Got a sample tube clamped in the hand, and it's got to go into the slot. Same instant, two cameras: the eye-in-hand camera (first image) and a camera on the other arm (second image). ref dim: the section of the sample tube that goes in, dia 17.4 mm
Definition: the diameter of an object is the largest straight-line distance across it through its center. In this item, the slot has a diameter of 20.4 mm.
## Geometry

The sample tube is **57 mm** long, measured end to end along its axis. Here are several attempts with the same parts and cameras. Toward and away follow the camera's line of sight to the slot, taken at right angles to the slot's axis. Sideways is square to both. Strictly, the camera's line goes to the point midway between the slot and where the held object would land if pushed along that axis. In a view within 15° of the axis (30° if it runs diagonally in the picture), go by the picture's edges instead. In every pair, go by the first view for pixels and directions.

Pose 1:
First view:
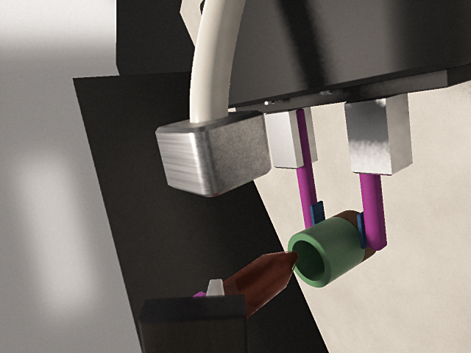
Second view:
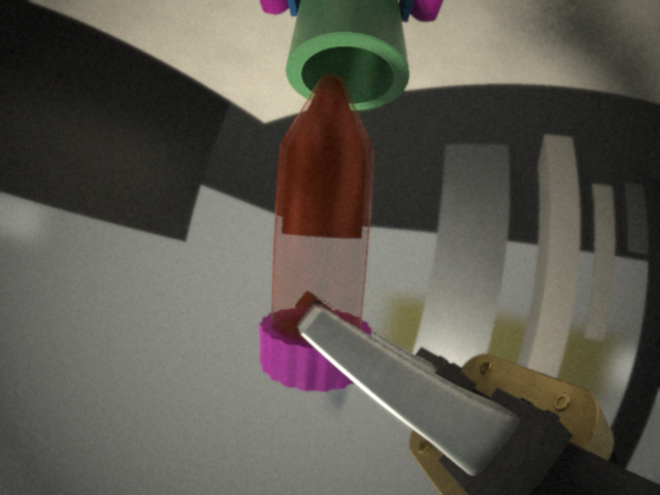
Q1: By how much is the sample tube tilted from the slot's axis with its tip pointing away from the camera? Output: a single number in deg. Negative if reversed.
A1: -5.0
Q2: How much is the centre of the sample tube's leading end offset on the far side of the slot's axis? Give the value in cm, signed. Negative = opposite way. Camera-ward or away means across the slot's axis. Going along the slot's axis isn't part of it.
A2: 0.05

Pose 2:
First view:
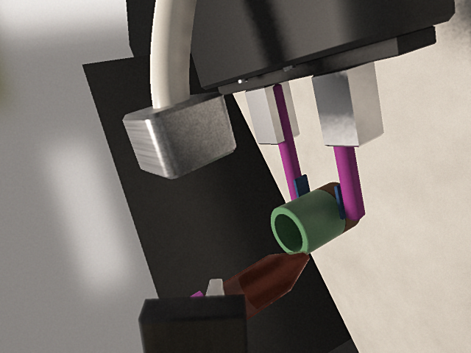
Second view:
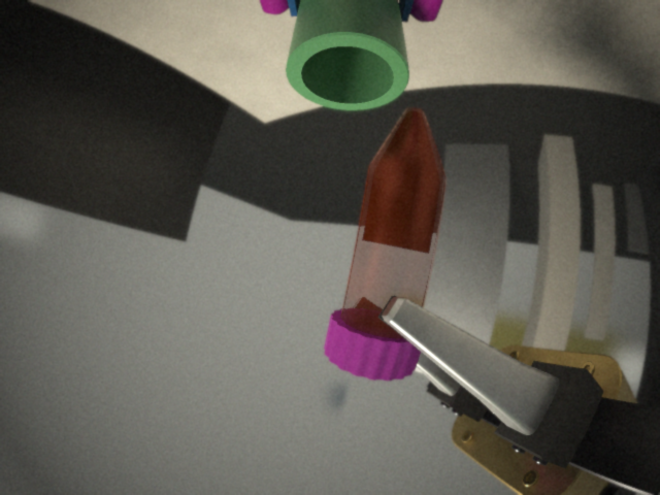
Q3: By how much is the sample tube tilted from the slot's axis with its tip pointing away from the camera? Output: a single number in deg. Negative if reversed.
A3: -9.4
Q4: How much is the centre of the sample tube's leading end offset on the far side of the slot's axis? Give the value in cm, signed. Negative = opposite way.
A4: -1.06

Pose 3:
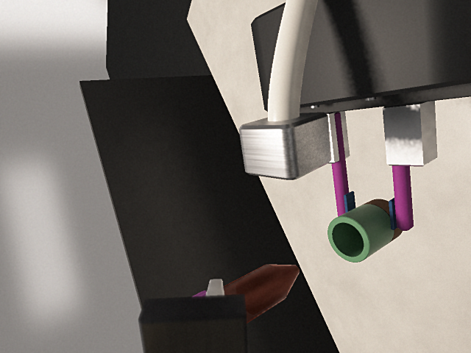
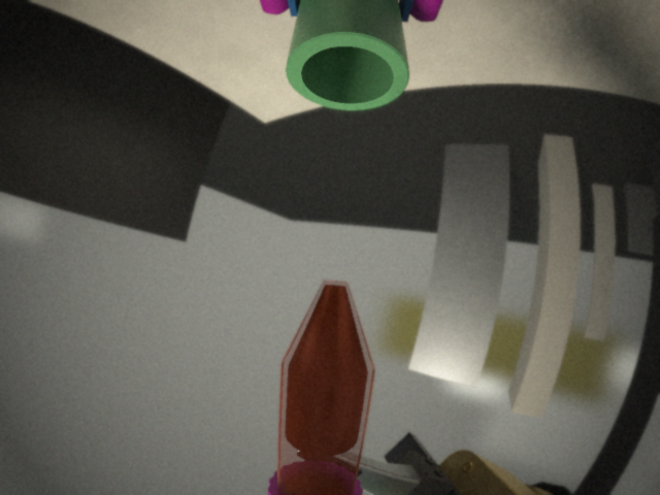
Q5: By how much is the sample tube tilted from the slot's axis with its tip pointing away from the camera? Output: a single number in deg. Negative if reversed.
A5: 0.0
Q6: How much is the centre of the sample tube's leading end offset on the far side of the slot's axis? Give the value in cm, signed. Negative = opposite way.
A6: 0.00

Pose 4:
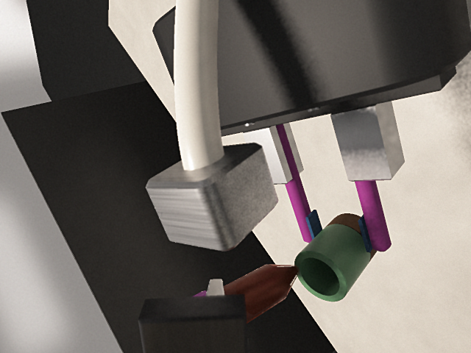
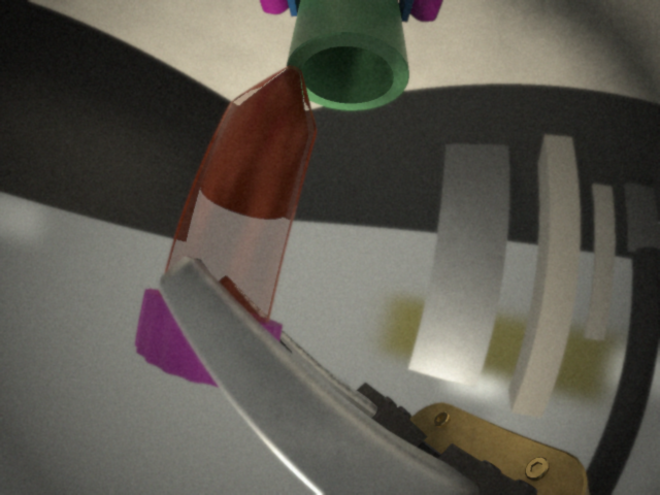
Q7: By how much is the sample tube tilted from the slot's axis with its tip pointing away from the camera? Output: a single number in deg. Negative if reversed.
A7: 1.7
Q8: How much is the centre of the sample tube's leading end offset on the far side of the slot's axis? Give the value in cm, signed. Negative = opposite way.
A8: 0.68

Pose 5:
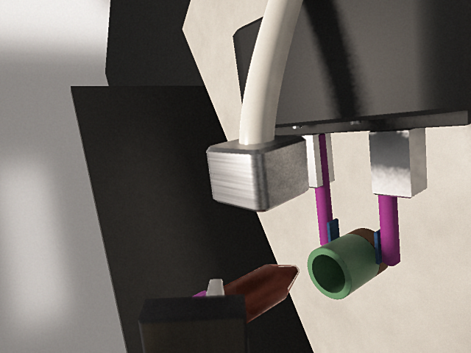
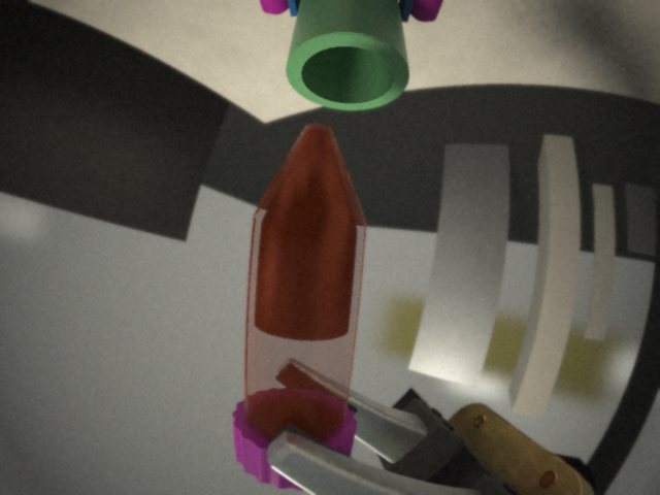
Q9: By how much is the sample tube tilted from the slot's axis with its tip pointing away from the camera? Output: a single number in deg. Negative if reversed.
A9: -2.2
